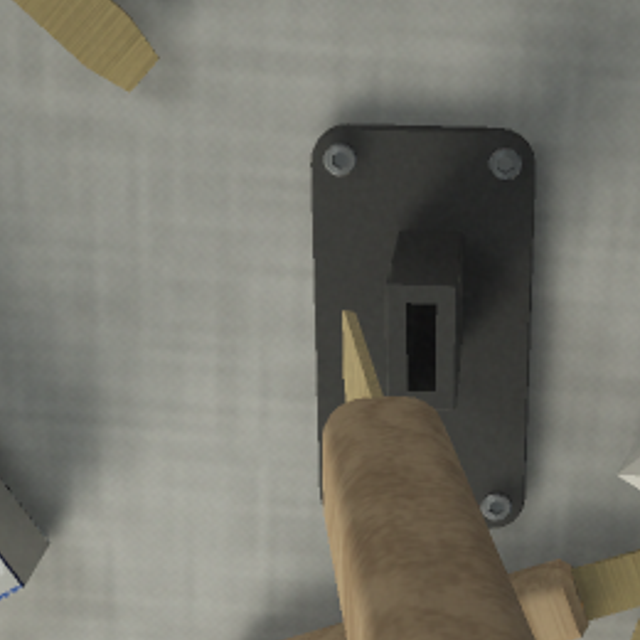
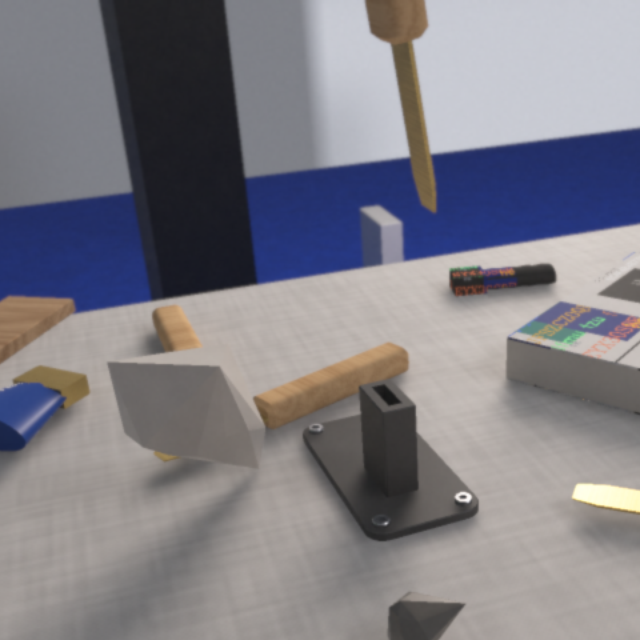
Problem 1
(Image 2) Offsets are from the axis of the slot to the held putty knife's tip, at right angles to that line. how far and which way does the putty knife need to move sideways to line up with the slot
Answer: 15 mm left
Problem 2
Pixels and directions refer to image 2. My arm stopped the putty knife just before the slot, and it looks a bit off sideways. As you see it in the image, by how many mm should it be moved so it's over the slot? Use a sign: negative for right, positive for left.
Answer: +15 mm
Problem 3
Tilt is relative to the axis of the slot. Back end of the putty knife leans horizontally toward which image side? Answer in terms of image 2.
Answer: Left
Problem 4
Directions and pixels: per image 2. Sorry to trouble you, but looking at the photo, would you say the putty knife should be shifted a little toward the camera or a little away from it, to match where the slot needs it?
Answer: away
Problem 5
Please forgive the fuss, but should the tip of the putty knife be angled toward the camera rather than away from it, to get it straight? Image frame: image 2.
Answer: Yes
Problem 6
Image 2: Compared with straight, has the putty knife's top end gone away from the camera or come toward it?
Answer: Toward
